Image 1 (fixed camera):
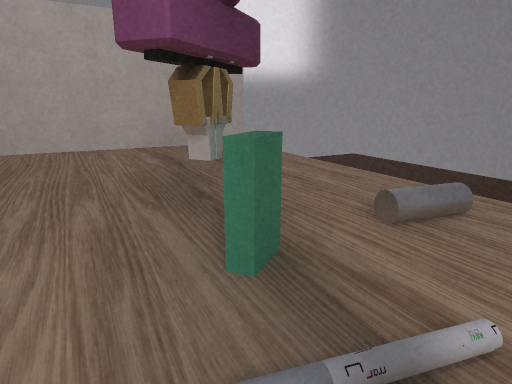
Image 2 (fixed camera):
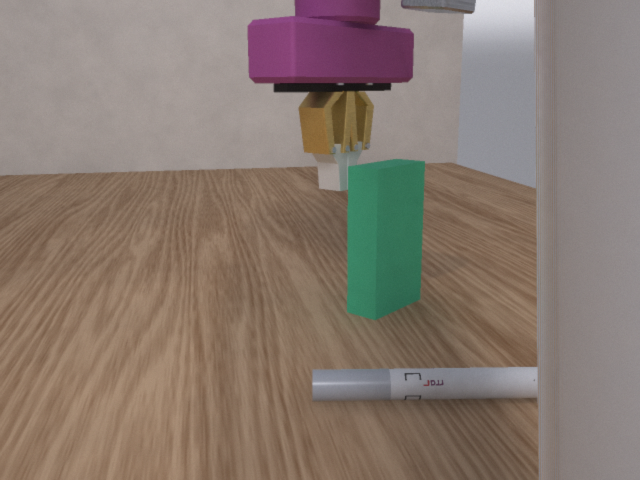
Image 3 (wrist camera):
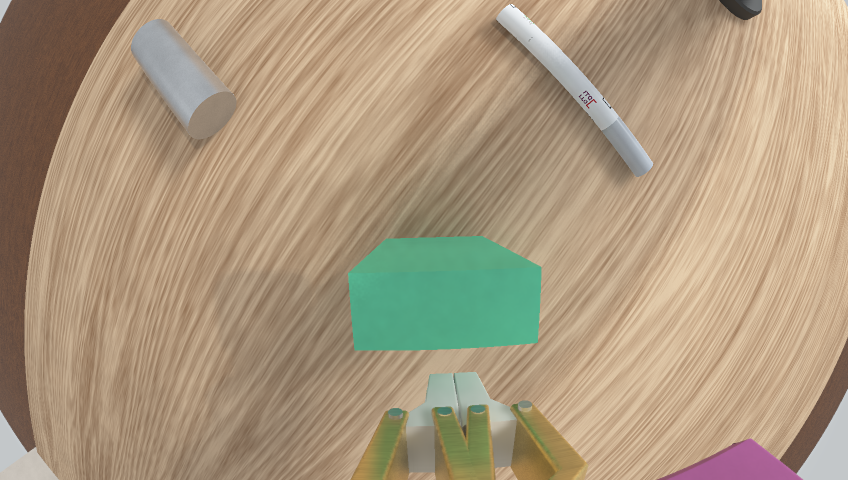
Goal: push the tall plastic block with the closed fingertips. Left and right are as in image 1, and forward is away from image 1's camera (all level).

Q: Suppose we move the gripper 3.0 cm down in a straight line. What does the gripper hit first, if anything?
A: Nothing
